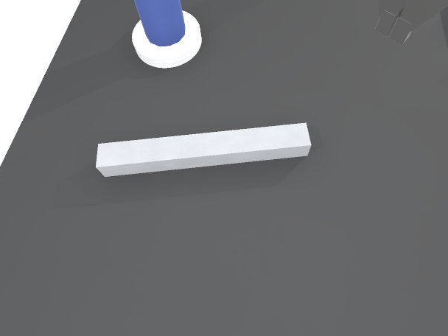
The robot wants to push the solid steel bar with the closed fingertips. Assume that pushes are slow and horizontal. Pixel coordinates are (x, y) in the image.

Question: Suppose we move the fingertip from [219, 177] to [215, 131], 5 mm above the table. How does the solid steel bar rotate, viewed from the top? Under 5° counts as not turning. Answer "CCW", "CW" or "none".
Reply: CCW
